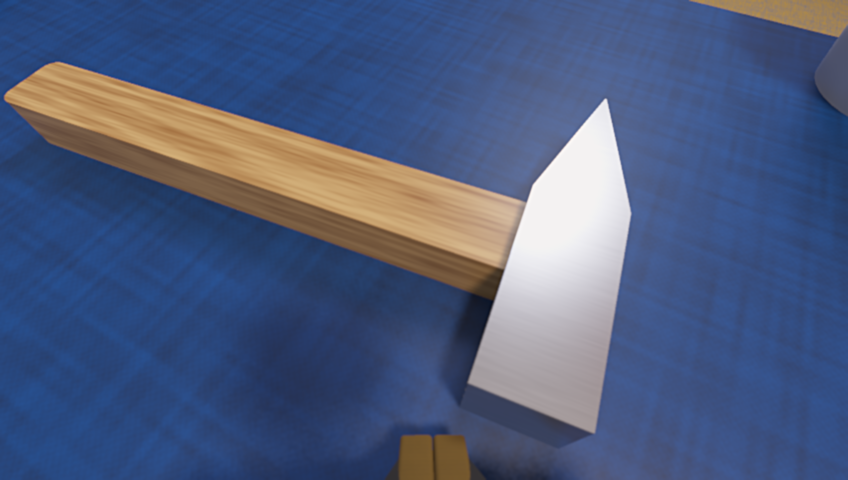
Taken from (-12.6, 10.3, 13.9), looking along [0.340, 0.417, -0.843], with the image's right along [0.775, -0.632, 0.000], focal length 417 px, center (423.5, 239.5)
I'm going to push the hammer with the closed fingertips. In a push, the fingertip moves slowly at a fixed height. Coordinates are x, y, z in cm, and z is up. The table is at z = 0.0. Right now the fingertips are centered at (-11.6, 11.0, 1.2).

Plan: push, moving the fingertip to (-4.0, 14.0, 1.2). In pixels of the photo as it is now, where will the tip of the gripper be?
(542, 234)

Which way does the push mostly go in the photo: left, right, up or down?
up

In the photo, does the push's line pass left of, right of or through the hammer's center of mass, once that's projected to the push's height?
Right of it

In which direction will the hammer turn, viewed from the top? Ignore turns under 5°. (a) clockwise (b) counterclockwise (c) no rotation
b

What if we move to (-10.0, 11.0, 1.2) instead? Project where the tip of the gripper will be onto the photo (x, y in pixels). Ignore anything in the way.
(475, 415)
